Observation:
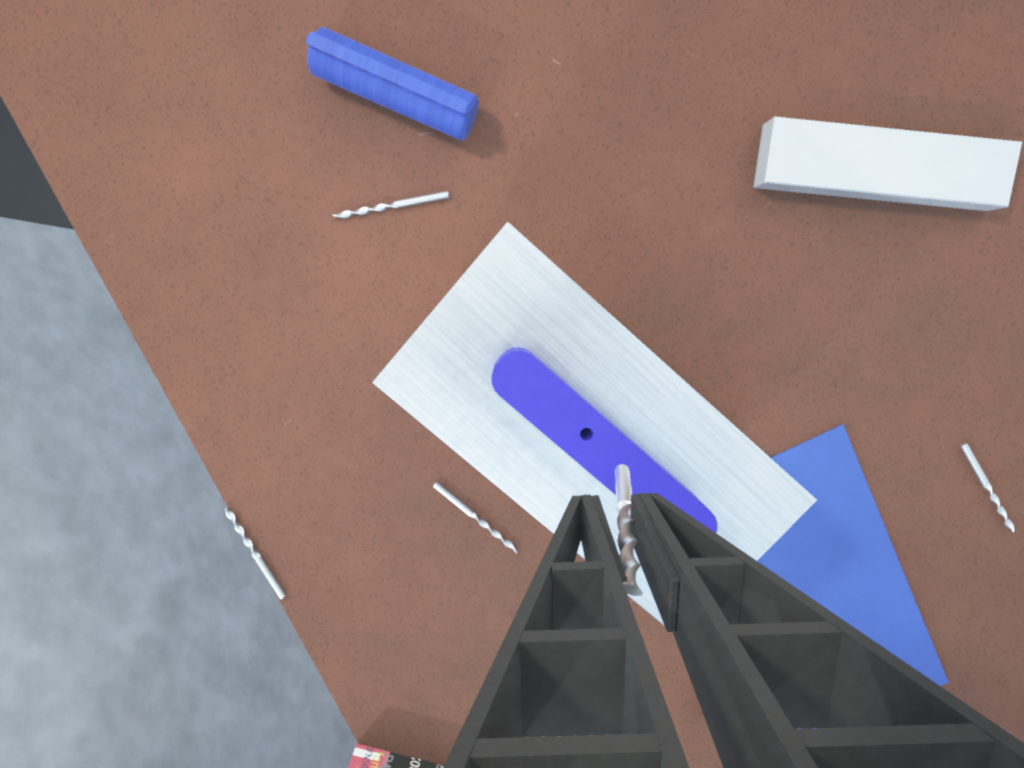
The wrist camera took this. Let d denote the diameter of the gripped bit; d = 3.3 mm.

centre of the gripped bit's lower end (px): (622, 470)
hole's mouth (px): (586, 434)
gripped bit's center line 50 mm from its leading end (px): (630, 574)
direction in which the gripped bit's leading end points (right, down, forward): [0.17, -0.15, 0.97]
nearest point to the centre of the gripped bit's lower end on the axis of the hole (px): (614, 481)
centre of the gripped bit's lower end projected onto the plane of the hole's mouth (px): (592, 426)

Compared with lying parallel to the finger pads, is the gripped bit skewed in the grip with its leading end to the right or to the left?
right

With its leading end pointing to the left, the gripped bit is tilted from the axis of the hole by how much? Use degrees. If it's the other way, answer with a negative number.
-10

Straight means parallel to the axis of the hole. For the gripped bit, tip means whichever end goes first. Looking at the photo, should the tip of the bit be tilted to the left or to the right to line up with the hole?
To the left.

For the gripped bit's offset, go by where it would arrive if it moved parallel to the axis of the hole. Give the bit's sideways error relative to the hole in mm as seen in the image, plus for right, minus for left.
+1.7 mm

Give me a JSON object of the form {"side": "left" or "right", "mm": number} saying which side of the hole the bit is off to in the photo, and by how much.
{"side": "right", "mm": 1.7}

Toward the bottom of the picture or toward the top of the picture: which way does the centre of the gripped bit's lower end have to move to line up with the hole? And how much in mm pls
down, 2.5 mm

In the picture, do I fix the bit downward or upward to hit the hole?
Fix it downward in the picture.
